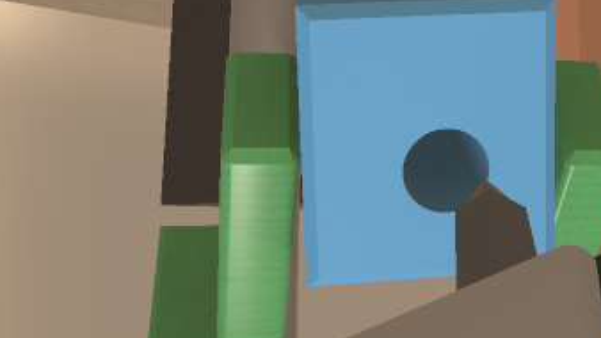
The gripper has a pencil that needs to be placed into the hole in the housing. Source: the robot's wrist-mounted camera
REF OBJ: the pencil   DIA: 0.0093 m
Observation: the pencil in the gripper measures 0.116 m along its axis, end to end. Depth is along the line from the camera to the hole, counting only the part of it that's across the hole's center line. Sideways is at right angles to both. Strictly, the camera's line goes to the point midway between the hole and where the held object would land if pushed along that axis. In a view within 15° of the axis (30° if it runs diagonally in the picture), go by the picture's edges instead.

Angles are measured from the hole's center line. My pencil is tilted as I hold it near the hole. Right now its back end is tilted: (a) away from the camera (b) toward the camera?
b

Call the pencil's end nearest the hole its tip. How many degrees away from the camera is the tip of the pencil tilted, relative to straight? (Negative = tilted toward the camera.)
7°

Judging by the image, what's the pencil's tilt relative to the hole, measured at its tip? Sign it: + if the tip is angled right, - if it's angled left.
5°

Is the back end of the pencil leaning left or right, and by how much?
Left, 5°

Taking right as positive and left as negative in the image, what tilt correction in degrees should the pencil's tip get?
-5°

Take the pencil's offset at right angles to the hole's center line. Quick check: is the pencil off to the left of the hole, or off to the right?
It's off to the right.

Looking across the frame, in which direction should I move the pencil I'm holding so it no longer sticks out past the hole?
To the left.
